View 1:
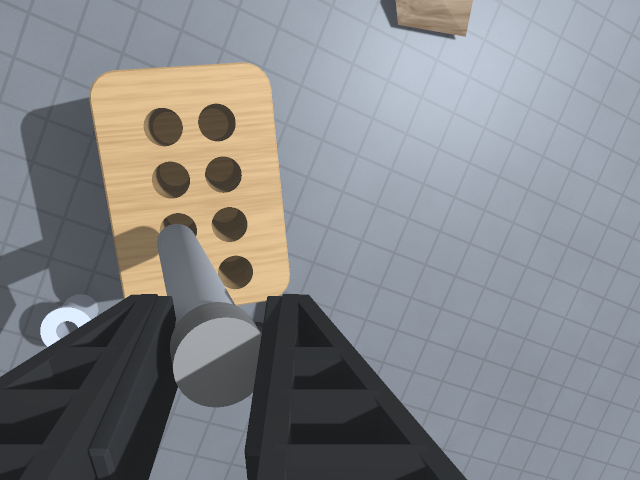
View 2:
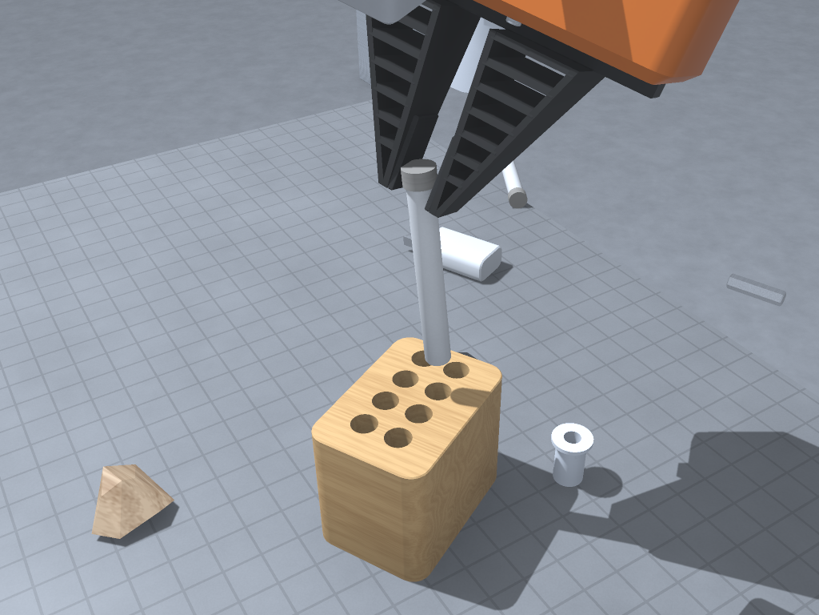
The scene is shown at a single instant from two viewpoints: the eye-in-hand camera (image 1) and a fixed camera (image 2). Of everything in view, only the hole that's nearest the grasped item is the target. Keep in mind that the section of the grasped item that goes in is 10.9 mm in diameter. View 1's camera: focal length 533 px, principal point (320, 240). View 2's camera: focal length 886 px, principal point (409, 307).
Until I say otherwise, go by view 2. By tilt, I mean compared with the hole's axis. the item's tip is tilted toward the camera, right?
yes
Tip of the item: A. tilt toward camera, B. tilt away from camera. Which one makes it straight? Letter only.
B
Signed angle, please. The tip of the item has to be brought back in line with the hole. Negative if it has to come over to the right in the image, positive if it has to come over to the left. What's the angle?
5°
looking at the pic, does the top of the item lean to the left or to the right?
left
